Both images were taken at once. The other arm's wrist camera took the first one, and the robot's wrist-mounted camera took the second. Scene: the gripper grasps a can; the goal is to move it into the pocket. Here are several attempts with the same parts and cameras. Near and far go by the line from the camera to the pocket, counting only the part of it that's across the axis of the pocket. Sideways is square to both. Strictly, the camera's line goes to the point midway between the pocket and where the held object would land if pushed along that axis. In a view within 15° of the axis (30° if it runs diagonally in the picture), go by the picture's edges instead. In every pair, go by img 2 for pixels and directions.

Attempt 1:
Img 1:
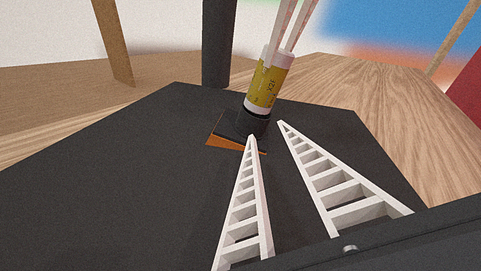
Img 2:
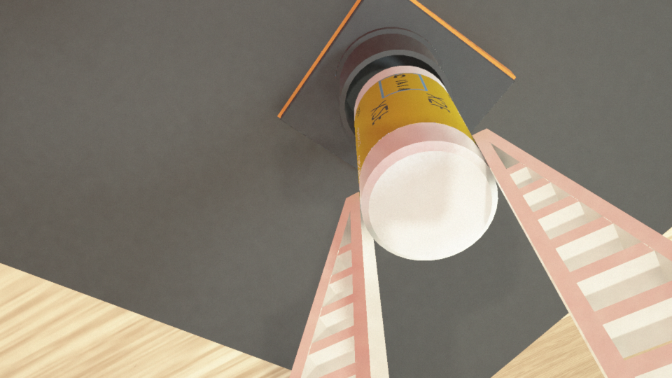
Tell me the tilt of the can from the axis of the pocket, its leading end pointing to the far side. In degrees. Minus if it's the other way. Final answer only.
-1

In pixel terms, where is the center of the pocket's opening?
[396, 106]

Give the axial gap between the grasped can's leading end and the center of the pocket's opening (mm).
2.9 mm

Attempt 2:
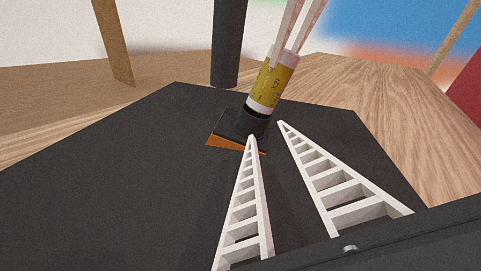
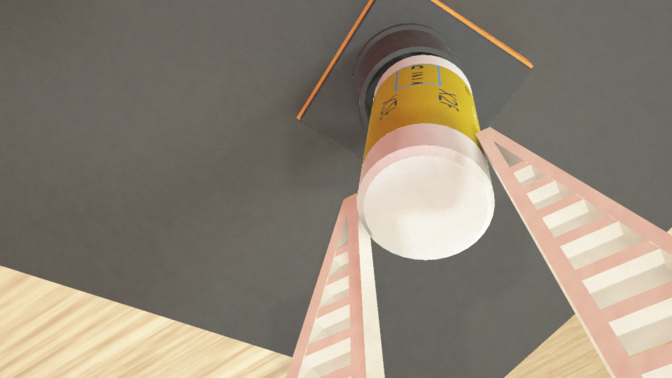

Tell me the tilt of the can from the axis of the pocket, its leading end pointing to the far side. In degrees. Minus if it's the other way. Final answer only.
-1

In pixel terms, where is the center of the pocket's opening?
[415, 102]

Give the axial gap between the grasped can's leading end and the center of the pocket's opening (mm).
4.9 mm
